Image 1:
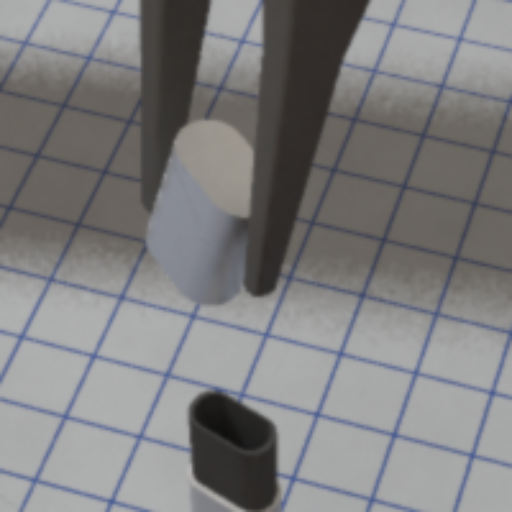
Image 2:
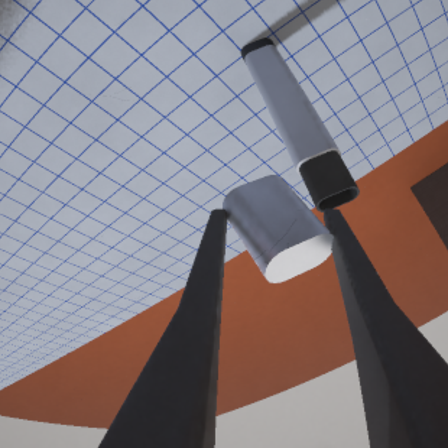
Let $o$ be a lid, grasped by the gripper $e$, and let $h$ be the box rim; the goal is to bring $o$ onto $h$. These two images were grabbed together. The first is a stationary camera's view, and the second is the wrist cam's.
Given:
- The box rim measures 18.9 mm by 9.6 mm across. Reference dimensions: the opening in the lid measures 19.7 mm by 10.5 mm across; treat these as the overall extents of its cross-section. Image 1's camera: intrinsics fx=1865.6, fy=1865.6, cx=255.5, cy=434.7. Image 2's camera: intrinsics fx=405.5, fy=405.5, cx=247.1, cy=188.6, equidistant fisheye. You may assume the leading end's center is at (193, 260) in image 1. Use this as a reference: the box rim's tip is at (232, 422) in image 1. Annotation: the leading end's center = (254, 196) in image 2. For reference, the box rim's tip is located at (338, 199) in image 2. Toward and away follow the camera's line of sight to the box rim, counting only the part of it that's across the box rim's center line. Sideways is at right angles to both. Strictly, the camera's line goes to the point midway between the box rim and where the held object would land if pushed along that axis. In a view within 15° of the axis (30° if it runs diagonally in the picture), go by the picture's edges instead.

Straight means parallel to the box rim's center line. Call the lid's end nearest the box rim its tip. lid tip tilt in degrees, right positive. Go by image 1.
-14
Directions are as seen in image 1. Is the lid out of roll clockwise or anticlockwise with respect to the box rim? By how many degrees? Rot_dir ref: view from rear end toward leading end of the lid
17° clockwise
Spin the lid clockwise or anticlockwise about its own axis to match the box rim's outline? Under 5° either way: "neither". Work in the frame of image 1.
Anticlockwise
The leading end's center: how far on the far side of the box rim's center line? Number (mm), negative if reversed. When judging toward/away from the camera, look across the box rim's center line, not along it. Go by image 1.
38.6
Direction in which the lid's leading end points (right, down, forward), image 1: [-0.23, 0.48, 0.84]
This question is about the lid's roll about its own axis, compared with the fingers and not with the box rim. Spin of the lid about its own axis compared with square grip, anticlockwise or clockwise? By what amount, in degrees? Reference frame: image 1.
5° anticlockwise
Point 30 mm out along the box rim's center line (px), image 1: (228, 328)
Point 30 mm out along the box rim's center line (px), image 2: (368, 261)
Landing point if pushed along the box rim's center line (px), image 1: (194, 270)
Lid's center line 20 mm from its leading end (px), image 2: (282, 234)
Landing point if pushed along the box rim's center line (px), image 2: (251, 189)
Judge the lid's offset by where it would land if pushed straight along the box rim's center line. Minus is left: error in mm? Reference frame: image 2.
-27.9 mm
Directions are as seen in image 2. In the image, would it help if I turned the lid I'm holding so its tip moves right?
Yes
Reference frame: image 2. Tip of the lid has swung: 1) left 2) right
1
